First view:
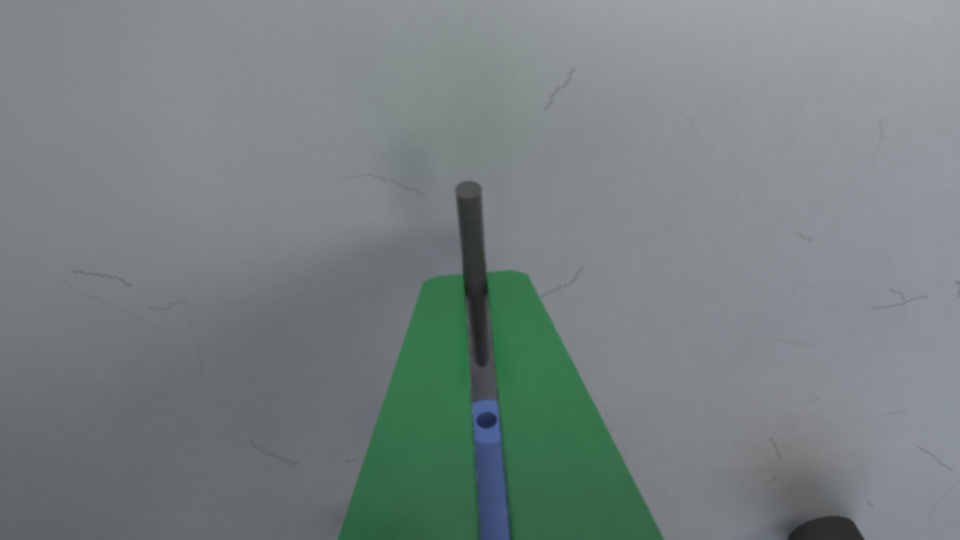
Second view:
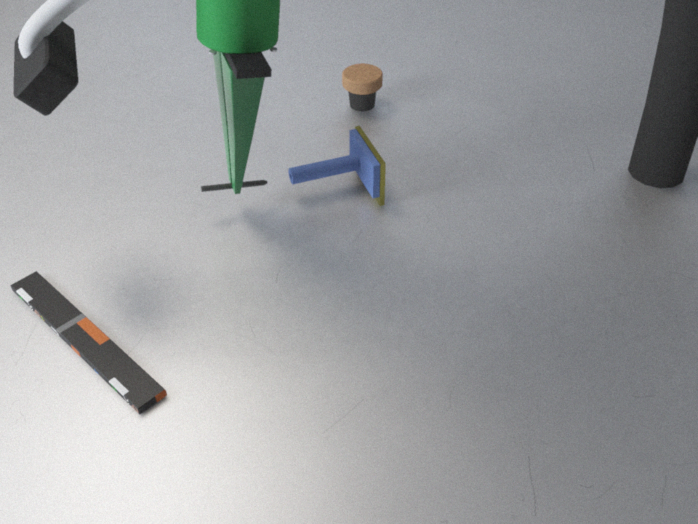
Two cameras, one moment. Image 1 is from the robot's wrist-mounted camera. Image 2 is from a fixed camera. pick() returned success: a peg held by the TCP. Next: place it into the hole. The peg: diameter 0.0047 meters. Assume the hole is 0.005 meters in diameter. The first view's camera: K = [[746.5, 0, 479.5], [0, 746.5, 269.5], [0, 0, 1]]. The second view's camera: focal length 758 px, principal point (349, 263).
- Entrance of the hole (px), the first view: (486, 420)
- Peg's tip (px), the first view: (481, 363)
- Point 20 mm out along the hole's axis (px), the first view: (481, 362)
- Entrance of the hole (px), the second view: (290, 176)
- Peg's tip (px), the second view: (267, 182)
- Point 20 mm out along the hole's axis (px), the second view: (265, 181)
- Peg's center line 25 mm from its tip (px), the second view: (235, 185)
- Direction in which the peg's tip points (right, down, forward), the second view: [0.93, -0.14, 0.33]
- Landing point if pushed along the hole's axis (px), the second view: (290, 177)
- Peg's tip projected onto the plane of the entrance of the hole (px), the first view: (486, 417)

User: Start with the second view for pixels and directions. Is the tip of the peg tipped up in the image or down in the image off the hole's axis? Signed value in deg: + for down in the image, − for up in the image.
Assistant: +6.2

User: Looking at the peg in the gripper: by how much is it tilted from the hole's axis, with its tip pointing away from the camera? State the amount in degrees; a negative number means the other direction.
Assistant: +4.2

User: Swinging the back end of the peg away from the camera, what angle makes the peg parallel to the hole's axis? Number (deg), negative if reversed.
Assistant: +4.2
